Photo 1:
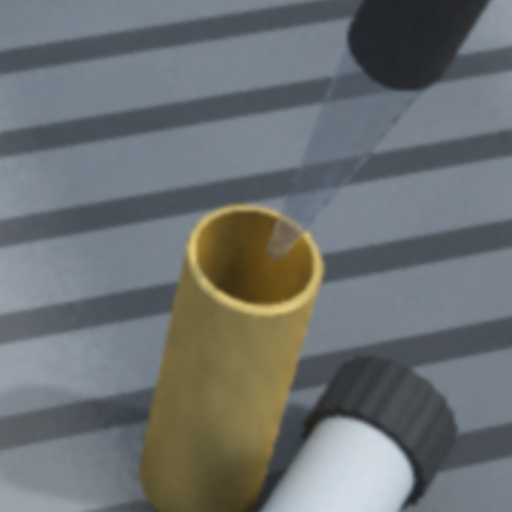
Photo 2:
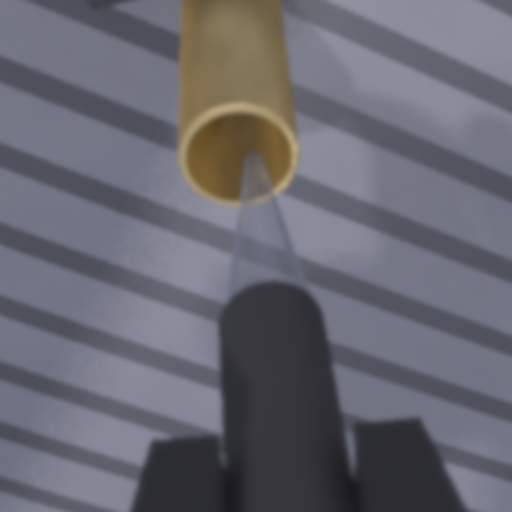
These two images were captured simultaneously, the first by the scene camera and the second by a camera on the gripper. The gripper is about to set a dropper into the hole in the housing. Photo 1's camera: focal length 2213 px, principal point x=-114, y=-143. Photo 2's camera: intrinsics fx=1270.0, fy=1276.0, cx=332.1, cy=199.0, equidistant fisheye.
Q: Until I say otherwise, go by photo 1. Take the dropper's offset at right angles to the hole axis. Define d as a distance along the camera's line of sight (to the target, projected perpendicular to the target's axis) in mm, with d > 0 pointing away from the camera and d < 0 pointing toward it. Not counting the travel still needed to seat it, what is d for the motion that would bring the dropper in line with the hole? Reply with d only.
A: 4
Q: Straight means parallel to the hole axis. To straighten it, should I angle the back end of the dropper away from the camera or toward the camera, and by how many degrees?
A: Away from the camera, 6 degrees
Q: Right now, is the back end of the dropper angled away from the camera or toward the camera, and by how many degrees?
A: Toward the camera, 6 degrees
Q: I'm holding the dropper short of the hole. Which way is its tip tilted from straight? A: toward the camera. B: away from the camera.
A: B
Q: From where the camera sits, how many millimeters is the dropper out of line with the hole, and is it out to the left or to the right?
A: 3 mm, to the right
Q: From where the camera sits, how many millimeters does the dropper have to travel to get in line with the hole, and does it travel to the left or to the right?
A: 3 mm, to the left
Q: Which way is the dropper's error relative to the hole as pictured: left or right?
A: Right
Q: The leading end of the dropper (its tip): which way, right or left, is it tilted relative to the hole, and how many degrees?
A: Left, 9°
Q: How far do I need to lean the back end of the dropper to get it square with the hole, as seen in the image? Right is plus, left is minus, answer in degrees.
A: -9°
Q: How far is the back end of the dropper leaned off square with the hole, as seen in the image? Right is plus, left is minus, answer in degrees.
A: 9°
